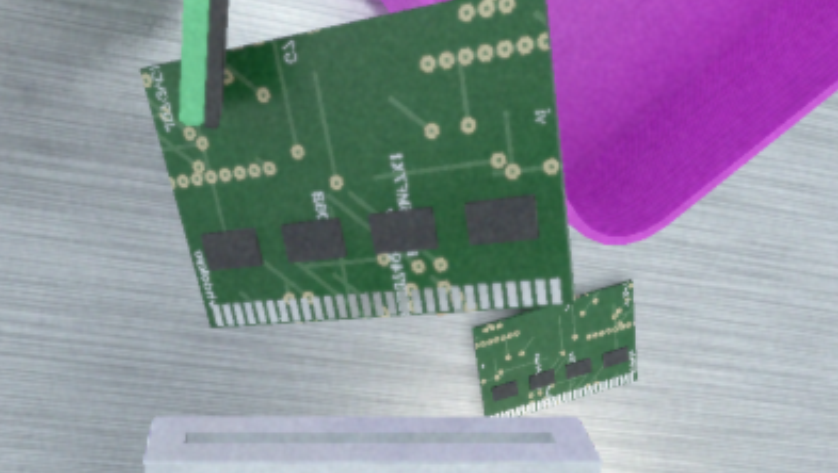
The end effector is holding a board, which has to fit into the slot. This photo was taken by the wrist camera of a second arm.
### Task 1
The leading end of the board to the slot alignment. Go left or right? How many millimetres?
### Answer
left, 0.1 mm
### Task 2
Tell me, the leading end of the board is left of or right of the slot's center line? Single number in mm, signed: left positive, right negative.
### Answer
-0.1
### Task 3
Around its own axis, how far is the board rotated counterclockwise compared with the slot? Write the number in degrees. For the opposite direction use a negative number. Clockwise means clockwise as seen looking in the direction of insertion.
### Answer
-25
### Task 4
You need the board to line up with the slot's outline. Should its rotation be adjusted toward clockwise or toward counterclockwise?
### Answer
It should be adjusted toward counterclockwise.
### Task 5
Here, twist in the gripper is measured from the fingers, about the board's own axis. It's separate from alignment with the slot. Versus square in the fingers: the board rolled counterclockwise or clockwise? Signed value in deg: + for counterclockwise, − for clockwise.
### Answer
-26
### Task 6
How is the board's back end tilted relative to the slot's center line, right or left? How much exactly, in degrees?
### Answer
left, 14°
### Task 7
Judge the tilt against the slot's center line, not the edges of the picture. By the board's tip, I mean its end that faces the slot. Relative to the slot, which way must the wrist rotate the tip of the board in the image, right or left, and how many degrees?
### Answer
Left, 14 degrees
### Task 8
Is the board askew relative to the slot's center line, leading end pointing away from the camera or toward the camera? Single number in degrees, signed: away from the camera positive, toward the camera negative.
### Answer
-3
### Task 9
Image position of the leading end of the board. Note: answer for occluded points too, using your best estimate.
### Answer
(377,316)
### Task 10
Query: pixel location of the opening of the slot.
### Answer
(369,437)
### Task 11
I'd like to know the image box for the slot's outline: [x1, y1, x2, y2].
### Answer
[184, 433, 556, 442]
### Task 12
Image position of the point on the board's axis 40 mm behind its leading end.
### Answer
(322,33)
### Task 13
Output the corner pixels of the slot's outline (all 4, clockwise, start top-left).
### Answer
(186,433), (551,433), (556,442), (184,442)
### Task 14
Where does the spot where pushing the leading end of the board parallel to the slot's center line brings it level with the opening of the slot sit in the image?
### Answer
(369,439)
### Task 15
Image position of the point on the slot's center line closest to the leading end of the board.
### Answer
(376,314)
